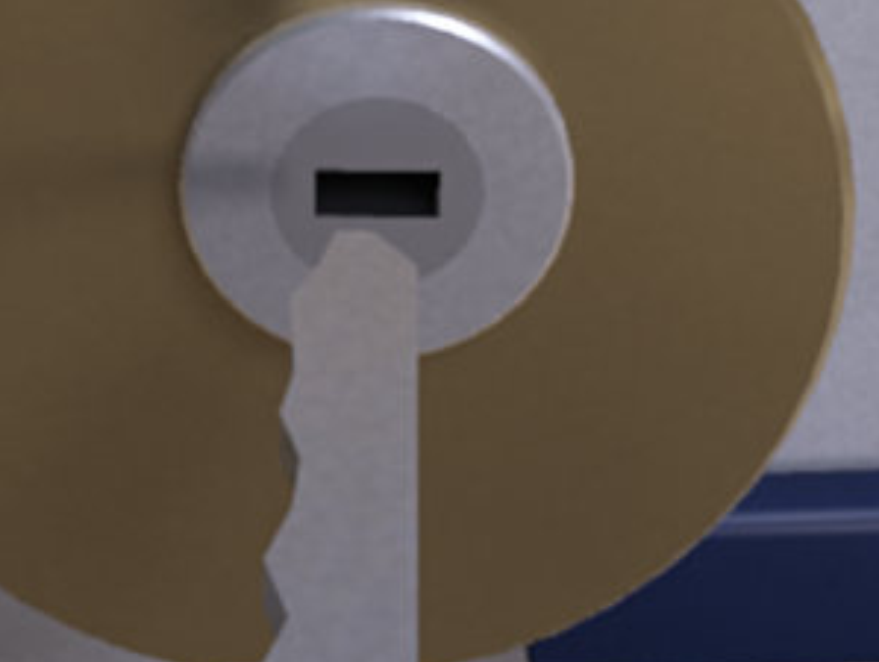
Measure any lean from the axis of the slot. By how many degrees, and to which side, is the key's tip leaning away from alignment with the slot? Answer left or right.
3 degrees, right

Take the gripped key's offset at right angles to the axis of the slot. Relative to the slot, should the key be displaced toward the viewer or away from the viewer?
Away from the viewer

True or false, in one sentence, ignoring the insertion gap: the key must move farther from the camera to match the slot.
True, it must move farther from the camera.

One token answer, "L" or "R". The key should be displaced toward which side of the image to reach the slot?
R

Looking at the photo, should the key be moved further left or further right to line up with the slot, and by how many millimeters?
Further right, 1.5 mm
